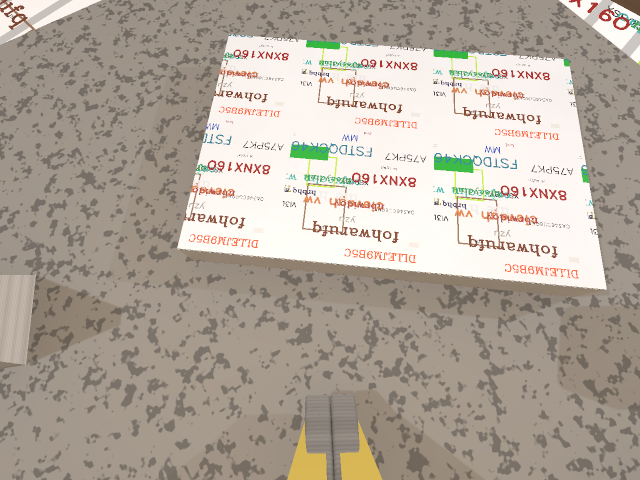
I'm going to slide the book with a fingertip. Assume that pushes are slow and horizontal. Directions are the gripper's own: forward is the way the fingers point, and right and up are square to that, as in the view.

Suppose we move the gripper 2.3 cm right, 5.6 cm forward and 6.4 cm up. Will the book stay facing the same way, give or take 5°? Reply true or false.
true

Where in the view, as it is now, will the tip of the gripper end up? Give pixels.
(370, 215)
